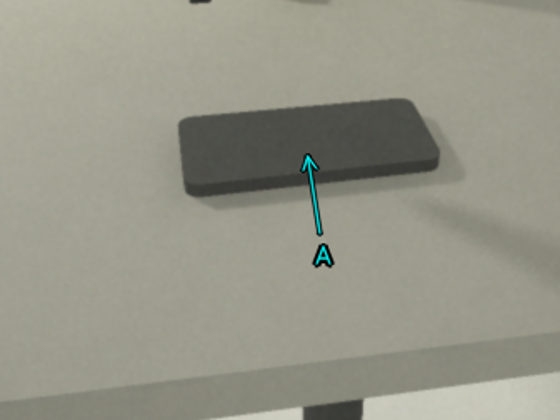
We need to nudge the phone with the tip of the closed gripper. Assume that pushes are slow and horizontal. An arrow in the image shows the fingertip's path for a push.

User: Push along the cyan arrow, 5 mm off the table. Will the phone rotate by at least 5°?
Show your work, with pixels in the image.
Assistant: The push goes from (319, 233) to (307, 156).
In the image, it goes mostly up.
The center of mass is at (307, 143).
The push's line passes through the center of mass.
Pushing up, through the center of mass, slides it with almost no turn.
Answer: No.
